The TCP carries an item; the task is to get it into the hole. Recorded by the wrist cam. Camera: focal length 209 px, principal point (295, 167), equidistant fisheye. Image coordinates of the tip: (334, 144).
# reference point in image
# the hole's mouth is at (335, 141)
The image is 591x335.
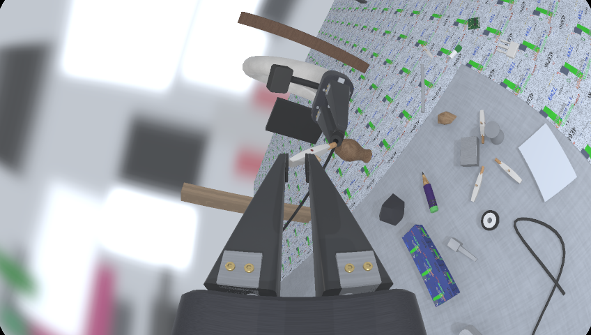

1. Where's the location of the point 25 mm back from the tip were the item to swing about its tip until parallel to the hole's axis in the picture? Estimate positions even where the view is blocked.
(329, 155)
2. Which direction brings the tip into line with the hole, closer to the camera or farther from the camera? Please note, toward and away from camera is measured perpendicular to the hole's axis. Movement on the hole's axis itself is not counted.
farther
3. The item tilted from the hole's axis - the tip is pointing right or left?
right
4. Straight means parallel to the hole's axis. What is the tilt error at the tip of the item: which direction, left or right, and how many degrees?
Right, 25.1°
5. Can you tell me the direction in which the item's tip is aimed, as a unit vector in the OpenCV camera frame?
[0.71, -0.32, 0.62]
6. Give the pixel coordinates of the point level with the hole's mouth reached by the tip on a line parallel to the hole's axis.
(337, 139)
